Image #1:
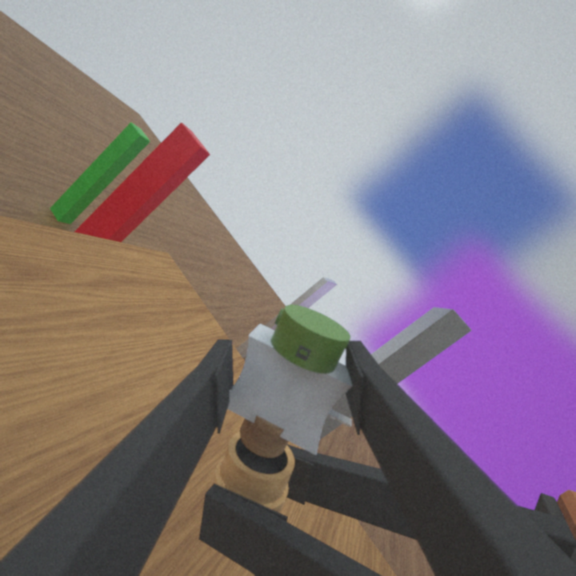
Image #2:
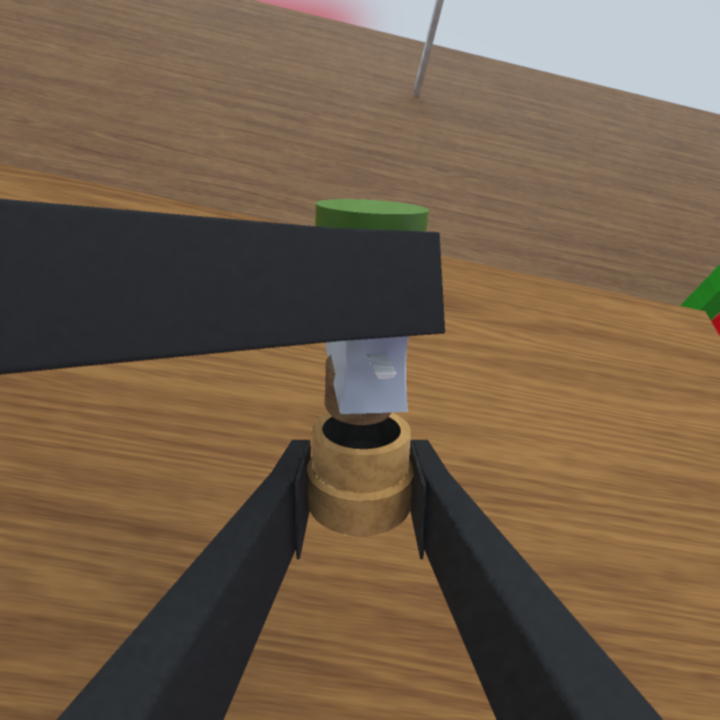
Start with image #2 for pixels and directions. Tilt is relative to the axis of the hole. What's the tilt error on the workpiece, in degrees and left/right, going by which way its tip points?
2° left
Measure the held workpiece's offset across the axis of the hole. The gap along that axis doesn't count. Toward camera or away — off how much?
2 mm away from the camera.
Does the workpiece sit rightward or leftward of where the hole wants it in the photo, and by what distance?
Leftward, 1 mm
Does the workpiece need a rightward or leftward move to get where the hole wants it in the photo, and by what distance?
Rightward, 1 mm
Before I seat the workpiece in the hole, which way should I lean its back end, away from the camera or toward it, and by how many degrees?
Away from the camera, by 4 degrees.
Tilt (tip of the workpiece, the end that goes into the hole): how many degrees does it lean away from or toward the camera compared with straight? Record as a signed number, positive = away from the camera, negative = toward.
4°
